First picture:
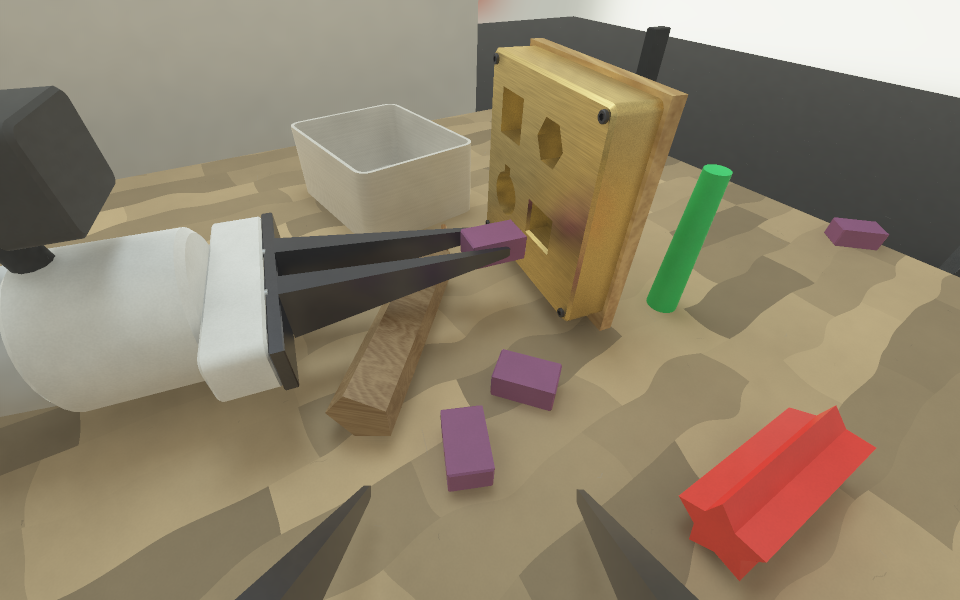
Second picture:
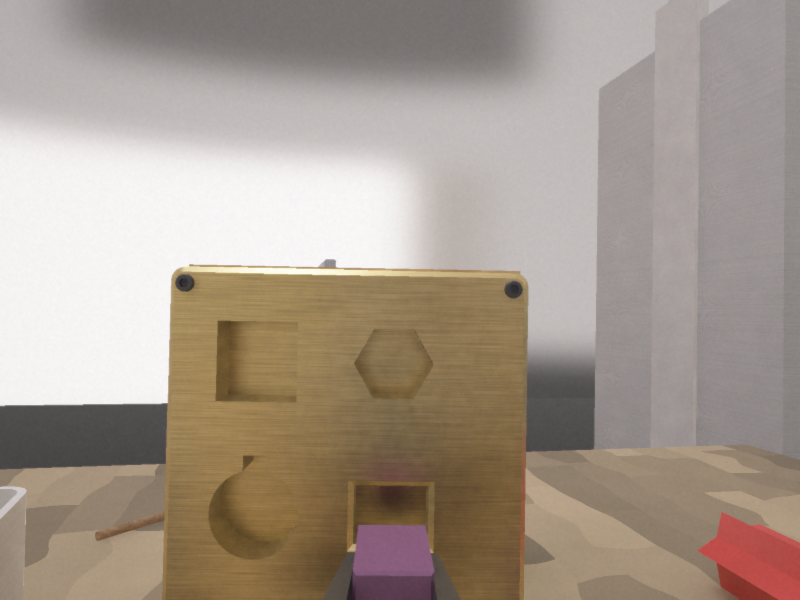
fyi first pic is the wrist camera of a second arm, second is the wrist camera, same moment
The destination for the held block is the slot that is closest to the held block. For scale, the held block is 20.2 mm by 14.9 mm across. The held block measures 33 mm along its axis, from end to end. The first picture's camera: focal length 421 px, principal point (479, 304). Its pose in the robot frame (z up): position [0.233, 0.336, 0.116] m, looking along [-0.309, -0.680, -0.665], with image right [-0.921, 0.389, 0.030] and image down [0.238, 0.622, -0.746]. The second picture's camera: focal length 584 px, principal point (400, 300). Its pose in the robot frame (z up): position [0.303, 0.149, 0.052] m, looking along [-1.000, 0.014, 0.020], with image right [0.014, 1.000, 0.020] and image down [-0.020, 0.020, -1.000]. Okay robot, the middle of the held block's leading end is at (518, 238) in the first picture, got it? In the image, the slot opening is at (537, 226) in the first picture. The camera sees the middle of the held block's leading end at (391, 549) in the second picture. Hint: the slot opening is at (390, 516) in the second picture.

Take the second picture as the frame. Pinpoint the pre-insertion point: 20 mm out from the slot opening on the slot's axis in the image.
(390, 541)

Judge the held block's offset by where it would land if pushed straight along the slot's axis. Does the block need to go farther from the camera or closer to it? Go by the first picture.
Closer to the camera, by 2.9 mm.

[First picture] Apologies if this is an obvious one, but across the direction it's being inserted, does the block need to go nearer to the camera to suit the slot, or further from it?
nearer

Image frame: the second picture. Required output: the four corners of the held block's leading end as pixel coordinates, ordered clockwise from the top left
(361, 526), (422, 527), (421, 571), (360, 570)

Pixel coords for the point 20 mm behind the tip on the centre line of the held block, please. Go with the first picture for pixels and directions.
(487, 245)

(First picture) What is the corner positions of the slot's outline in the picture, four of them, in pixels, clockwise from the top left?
(529, 202), (550, 222), (545, 251), (526, 230)

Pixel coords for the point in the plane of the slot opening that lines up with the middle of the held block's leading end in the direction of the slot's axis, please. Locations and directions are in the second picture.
(391, 533)

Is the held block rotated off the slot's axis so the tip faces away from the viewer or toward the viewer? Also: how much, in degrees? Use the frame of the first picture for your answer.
1 degree away

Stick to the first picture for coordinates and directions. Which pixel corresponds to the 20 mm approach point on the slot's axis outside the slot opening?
(507, 233)

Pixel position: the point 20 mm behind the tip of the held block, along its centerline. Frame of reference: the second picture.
(392, 578)

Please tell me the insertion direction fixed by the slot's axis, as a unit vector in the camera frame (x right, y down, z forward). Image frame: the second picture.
[-0.01, 0.02, 1.00]

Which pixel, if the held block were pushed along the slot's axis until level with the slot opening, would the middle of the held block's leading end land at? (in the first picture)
(537, 234)

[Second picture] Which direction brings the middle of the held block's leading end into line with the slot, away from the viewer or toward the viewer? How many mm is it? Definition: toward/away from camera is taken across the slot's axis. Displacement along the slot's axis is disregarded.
5.3 mm toward

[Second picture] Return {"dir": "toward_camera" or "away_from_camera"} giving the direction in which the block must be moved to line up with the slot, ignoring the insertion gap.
{"dir": "toward_camera"}
